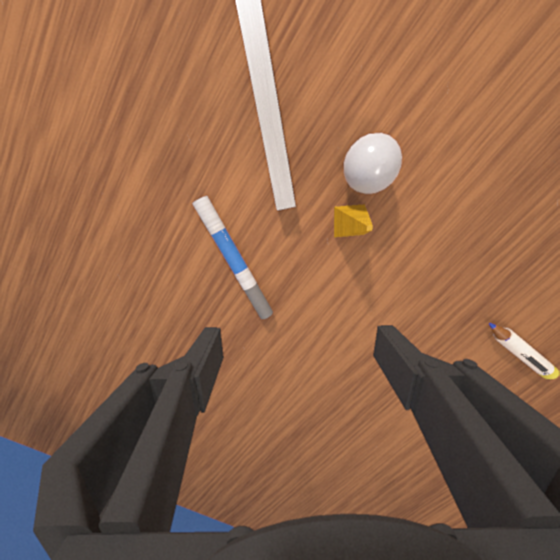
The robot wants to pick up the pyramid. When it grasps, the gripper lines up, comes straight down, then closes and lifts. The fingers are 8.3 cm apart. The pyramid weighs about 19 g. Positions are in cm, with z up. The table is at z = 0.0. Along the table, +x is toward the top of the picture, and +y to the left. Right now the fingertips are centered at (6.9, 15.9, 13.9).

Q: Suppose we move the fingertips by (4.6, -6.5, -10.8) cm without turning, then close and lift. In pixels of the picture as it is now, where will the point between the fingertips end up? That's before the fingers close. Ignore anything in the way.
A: (361, 229)

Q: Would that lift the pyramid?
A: Yes.
